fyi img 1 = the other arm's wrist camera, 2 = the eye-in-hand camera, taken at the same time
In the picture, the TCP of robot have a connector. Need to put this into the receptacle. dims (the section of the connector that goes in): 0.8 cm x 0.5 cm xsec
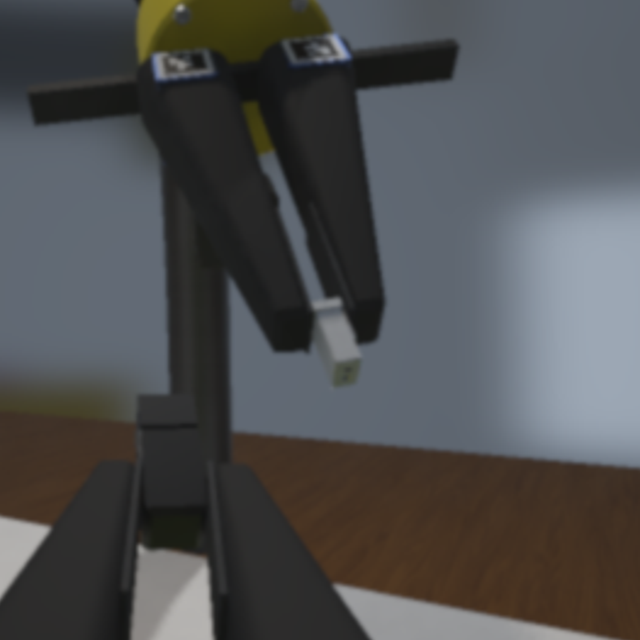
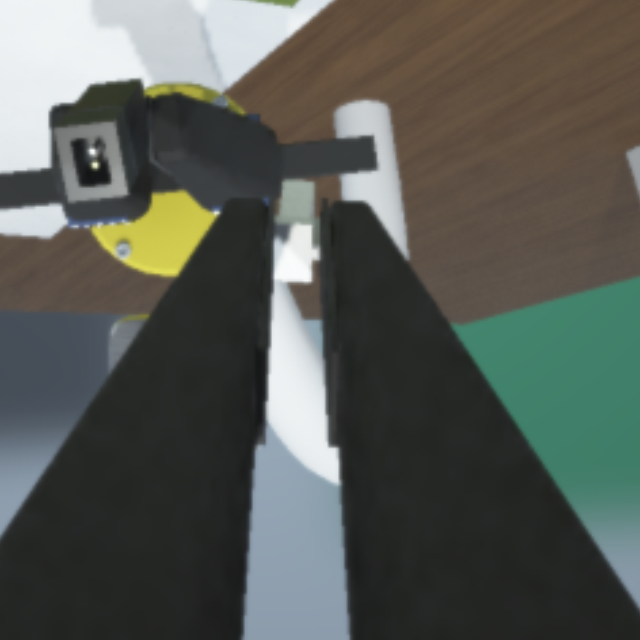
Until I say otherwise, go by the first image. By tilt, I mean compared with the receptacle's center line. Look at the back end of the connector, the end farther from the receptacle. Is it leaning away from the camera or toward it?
Toward it
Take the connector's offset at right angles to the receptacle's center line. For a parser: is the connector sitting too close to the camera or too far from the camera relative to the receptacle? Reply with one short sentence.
It is too close to the camera.
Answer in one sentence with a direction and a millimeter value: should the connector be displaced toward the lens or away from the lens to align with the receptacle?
It should be displaced 0.8 mm away from the lens.
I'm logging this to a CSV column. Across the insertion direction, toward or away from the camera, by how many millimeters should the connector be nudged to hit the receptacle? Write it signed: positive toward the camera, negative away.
-0.8
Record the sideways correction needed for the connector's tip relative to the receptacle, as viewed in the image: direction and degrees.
Left, 3°
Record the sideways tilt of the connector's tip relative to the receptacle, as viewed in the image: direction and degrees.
Right, 3°
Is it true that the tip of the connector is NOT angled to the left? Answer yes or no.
yes
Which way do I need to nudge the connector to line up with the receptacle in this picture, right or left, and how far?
Left, 35.0 mm
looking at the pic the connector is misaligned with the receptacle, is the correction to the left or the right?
to the left
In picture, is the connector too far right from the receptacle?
Yes
